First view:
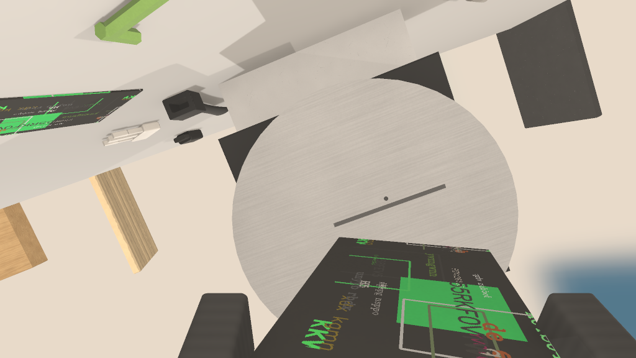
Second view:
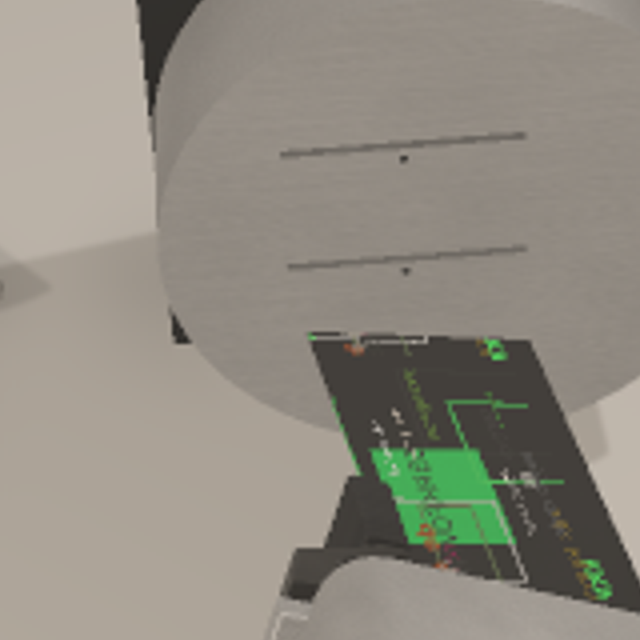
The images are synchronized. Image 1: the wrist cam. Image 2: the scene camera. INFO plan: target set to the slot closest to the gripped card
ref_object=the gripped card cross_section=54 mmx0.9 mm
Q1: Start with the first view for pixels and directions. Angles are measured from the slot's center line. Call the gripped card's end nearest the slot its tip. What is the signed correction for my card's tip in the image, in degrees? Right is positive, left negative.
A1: -12.4°
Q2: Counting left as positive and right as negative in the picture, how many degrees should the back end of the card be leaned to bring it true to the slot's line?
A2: -12.4°
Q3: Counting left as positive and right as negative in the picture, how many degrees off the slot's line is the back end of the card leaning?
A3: 12.4°
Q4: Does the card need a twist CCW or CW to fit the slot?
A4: It needs a 21.0° twist CCW.
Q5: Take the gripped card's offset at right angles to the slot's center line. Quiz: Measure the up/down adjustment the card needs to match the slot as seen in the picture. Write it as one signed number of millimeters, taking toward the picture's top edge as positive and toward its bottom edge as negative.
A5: +6.9 mm
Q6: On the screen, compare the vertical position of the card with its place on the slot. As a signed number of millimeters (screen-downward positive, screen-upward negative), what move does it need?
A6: -6.9 mm
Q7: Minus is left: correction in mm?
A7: -3.0 mm
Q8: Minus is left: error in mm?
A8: 3.0 mm
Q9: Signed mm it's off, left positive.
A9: -3.0 mm
